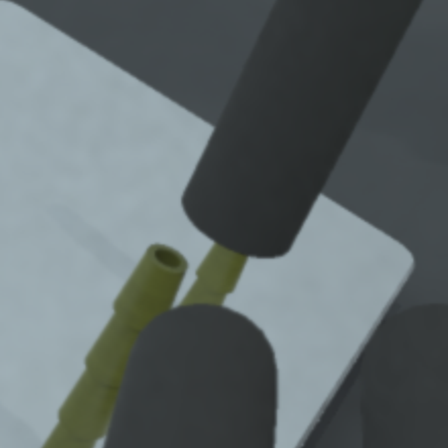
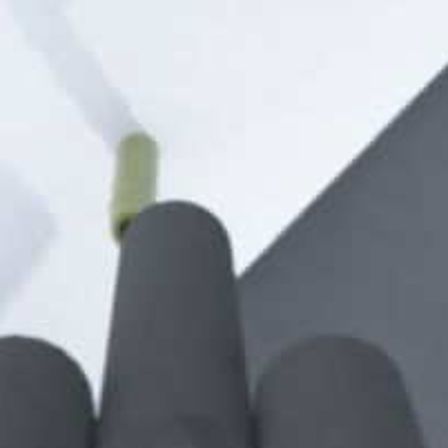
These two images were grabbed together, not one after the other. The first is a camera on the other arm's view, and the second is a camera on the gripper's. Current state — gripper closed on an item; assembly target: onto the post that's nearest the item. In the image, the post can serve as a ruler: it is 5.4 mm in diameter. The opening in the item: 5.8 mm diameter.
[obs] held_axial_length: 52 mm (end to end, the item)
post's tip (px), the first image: [167, 258]
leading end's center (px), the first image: [235, 223]
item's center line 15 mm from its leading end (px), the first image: [304, 88]
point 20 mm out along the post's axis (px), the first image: [259, 81]
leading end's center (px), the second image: [176, 253]
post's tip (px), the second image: [131, 231]
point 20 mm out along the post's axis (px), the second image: [124, 302]
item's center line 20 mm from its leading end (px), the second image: [175, 322]
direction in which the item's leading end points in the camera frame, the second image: [0.00, -0.31, 0.95]
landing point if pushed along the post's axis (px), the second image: [176, 236]
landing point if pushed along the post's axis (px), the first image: [211, 268]

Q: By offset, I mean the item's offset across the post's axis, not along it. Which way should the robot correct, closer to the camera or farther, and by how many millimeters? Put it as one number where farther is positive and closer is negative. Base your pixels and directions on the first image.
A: -2.1 mm

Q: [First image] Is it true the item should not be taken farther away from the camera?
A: Yes

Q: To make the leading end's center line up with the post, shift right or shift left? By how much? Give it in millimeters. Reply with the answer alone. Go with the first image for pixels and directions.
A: 4.1 mm left

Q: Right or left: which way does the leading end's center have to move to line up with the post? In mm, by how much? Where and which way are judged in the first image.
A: 4.1 mm left

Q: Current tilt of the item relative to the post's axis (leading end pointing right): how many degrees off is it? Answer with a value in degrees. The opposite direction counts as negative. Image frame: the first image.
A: 1
